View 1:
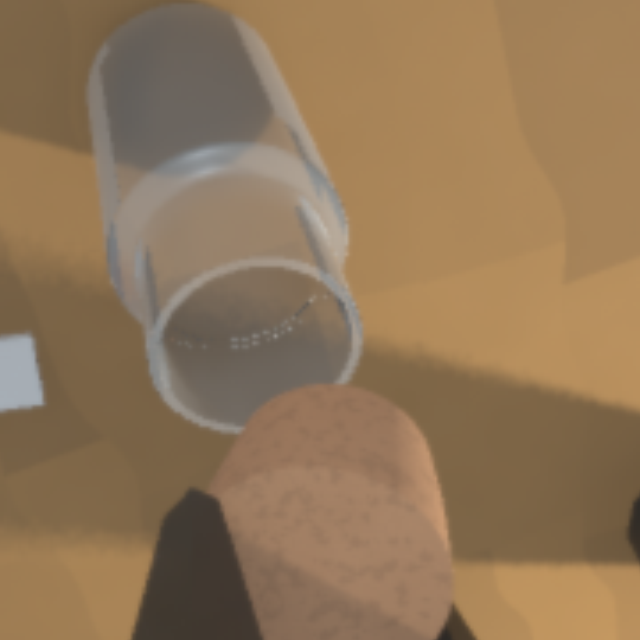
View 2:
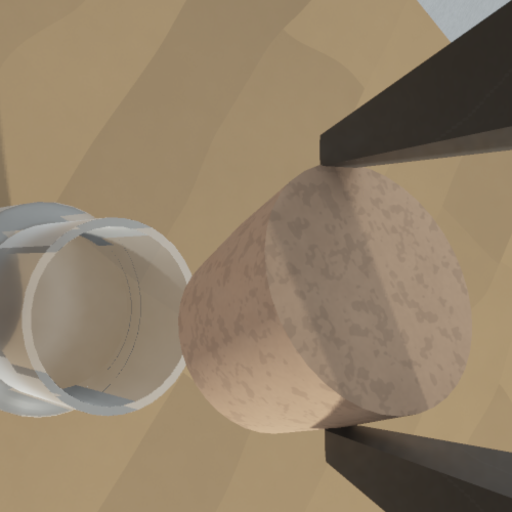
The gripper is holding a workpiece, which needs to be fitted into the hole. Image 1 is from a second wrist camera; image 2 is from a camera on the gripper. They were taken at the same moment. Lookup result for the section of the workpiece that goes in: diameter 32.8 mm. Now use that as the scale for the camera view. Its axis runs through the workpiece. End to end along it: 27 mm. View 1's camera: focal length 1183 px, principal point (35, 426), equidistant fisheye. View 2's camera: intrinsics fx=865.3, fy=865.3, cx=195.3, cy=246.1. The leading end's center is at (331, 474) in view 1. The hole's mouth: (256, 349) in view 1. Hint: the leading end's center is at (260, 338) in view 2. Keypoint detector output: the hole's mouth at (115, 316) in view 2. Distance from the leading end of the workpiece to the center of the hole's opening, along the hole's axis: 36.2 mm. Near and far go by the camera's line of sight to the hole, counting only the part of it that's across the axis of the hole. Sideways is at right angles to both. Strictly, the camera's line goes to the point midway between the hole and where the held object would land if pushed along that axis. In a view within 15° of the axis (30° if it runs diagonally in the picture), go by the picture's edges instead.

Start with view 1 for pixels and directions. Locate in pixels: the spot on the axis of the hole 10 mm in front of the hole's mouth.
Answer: (266, 386)
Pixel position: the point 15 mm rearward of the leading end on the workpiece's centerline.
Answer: (323, 533)
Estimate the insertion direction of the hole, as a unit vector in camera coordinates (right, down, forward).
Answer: [-0.01, -0.64, 0.76]
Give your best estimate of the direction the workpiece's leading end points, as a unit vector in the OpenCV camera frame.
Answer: [0.28, -0.49, 0.83]
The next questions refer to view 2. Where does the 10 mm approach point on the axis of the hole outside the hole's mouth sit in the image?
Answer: (142, 319)
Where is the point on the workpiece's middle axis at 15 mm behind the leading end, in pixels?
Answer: (320, 309)
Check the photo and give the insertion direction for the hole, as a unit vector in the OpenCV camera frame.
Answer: [-0.54, 0.02, 0.84]
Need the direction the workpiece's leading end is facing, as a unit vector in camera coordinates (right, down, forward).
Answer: [-0.50, 0.35, 0.79]
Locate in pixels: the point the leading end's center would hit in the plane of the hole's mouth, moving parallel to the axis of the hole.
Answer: (145, 325)
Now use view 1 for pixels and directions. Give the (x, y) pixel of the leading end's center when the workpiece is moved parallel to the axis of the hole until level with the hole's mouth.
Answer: (287, 328)
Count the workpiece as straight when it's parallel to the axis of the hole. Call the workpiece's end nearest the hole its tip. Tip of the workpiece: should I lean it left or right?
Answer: Left.
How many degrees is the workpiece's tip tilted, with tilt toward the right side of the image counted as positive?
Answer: 13°
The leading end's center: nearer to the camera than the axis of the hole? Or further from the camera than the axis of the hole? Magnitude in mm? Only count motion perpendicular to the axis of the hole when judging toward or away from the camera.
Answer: 2.6 mm nearer
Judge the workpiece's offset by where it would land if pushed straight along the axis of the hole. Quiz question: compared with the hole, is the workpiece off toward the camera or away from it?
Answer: Toward it
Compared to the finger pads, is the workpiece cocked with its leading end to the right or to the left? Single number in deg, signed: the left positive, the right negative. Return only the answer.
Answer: -20
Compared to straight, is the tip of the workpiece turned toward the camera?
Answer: No
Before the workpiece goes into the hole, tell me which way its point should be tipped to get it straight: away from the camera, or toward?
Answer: Toward
